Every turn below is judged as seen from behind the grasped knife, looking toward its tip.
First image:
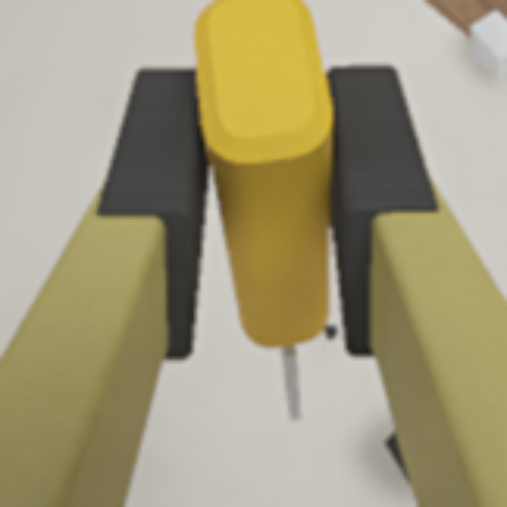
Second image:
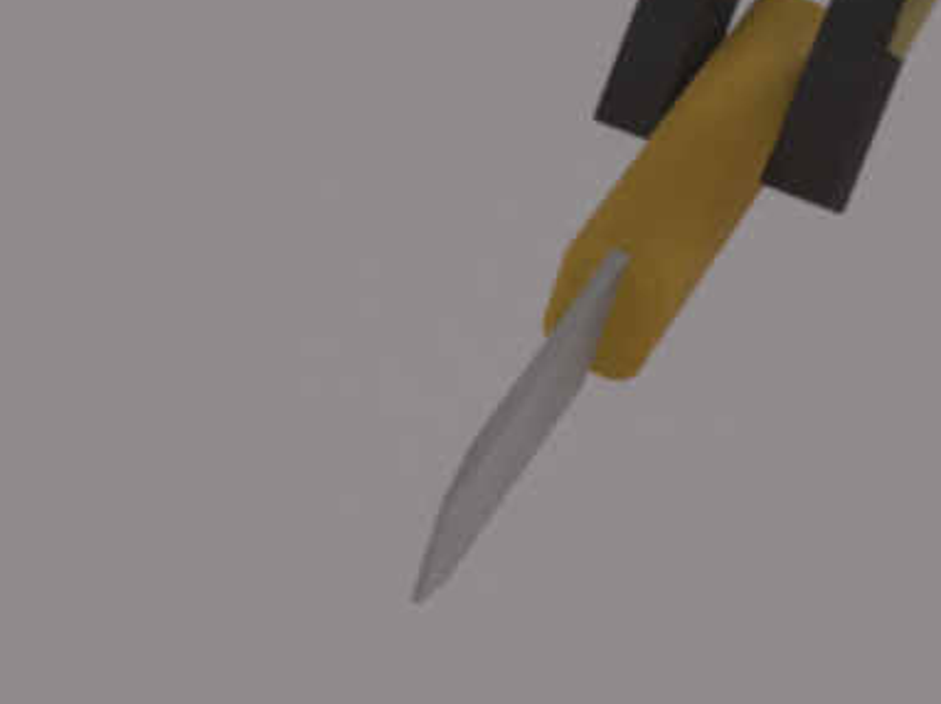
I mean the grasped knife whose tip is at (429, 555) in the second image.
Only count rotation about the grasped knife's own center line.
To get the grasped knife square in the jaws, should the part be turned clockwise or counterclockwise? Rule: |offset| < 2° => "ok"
clockwise
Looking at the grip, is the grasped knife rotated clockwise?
no
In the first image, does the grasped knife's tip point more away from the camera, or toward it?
away
